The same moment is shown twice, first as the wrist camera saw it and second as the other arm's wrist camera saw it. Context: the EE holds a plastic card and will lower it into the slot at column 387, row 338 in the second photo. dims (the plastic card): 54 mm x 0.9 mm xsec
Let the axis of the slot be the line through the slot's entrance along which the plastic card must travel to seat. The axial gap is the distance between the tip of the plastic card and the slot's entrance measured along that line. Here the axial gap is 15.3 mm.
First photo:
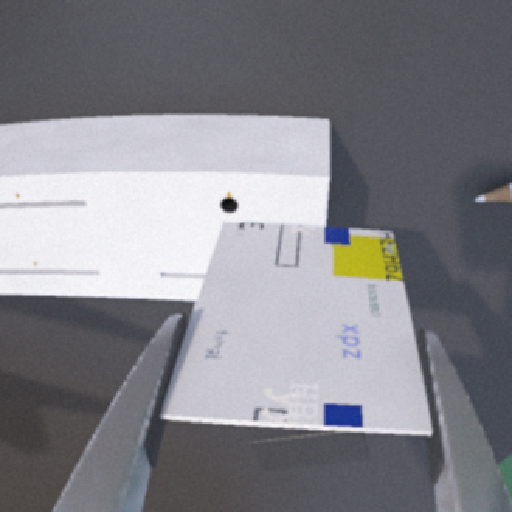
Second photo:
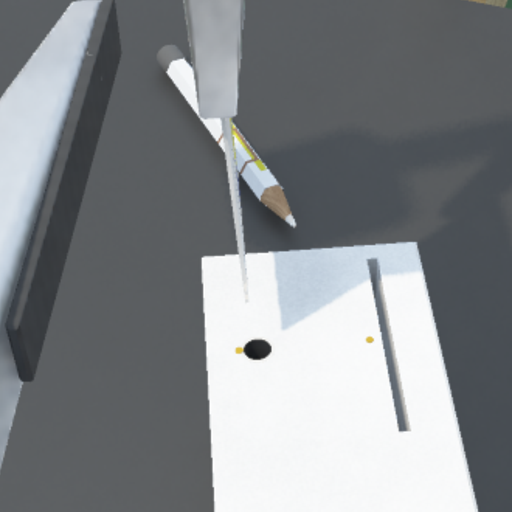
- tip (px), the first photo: (307,226)
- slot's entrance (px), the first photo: (231,277)
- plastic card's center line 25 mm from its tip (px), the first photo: (305,266)
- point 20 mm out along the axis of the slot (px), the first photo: (223,311)
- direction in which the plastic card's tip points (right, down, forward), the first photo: [0.04, -0.66, 0.75]
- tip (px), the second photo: (240,224)
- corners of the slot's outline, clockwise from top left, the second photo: (366,258), (377,257), (411,430), (399,431)
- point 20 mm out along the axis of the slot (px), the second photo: (390,279)
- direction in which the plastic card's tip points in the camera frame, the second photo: [0.03, 0.77, 0.64]
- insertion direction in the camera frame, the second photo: [-0.04, 0.77, 0.63]
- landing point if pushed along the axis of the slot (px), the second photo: (242,269)
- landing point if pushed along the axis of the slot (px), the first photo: (309,204)
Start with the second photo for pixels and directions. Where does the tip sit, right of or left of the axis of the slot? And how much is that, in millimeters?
36 mm left
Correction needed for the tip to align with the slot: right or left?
right
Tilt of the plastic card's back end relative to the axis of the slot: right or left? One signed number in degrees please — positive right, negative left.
-4
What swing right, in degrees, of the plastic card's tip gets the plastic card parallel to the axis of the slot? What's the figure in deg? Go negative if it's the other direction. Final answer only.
-4
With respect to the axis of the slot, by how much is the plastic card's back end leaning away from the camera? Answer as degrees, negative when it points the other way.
0
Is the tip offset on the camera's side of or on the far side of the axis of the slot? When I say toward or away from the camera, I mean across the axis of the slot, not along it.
far side
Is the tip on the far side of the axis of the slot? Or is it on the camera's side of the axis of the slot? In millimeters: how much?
24 mm to the far side
